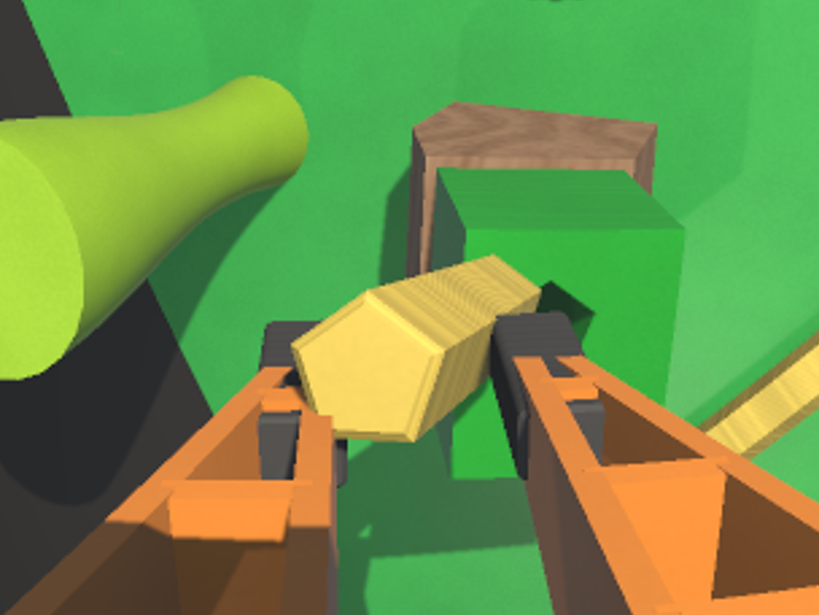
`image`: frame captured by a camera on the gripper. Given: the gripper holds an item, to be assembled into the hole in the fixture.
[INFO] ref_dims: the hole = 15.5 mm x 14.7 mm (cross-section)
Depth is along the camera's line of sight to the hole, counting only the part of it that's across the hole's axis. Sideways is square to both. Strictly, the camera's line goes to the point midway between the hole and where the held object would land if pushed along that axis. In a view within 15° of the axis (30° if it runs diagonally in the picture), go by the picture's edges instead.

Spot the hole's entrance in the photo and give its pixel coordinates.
(546, 329)
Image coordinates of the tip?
(494, 304)
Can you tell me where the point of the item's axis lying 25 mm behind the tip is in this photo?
(461, 322)
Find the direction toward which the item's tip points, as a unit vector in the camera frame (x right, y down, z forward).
[0.26, 0.11, 0.96]
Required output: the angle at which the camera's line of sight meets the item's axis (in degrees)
10
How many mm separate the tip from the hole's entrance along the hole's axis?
17 mm
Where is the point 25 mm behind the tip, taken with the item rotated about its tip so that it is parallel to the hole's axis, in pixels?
(529, 379)
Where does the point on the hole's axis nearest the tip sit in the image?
(570, 373)
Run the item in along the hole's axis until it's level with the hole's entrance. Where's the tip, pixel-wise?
(476, 265)
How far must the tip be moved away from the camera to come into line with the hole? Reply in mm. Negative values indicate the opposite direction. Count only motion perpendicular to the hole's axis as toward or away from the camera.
15
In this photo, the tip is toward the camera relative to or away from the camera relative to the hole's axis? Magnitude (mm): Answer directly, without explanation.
15 mm toward
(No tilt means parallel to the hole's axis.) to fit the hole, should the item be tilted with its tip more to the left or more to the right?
left
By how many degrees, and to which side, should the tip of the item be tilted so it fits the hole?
10° to the left
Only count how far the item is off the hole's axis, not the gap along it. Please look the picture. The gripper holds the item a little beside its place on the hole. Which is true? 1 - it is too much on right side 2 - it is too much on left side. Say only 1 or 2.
2
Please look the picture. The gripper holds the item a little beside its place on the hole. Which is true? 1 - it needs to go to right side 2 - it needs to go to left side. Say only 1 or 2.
1
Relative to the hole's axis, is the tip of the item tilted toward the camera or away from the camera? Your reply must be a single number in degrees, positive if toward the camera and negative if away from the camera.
-23
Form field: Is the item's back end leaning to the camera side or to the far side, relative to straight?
The back end leans 23° to the camera side.
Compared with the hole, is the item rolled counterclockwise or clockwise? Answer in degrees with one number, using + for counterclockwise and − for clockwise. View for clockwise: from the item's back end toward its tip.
3
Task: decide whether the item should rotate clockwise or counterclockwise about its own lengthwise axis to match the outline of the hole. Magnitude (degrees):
3 deg clockwise
